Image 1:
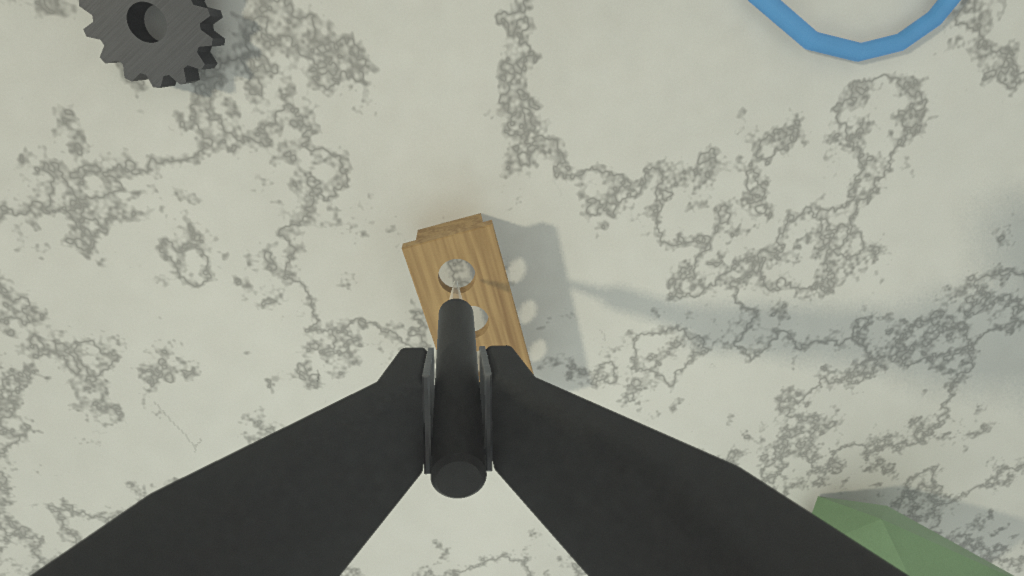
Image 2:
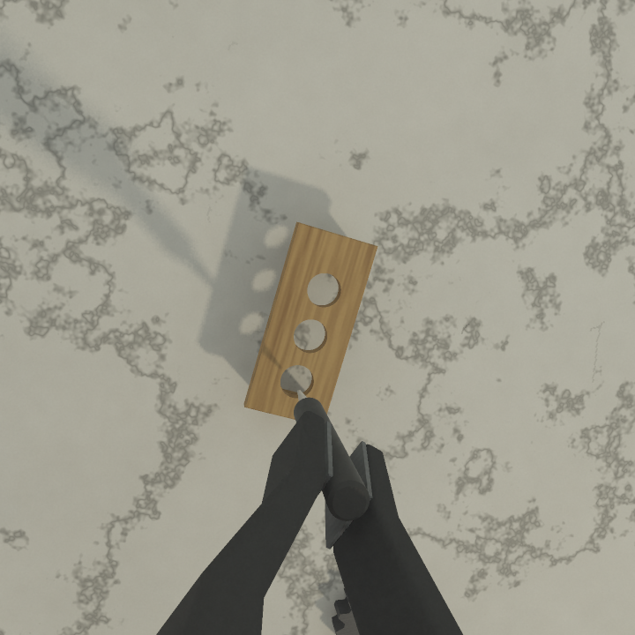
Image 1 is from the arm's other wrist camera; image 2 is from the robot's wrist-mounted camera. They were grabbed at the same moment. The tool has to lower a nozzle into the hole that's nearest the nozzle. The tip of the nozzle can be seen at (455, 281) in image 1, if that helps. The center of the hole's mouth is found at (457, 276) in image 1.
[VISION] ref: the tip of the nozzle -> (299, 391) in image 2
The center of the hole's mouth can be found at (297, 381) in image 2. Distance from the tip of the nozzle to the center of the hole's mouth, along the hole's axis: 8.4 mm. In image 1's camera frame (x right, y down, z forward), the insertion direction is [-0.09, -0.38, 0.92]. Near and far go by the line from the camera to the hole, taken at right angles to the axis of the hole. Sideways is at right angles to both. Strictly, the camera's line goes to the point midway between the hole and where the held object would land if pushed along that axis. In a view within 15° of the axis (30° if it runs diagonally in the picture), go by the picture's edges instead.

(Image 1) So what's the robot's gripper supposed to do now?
It's lined up and straight, so slide it straight in.
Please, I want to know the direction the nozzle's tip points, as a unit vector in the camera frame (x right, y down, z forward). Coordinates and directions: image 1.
[-0.09, -0.37, 0.92]
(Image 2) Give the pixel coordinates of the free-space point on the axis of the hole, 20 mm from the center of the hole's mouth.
(304, 395)
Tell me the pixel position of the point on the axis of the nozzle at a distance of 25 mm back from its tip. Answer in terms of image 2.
(308, 411)
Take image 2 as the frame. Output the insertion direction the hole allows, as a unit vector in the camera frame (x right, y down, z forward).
[-0.15, -0.15, 0.98]
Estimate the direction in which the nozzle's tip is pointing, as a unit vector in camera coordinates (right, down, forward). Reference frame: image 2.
[-0.14, -0.16, 0.98]
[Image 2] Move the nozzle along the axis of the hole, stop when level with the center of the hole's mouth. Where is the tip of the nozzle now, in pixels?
(296, 385)
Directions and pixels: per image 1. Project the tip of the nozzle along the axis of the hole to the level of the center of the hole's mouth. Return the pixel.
(455, 272)
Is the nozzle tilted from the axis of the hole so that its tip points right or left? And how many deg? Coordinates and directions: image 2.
1° right
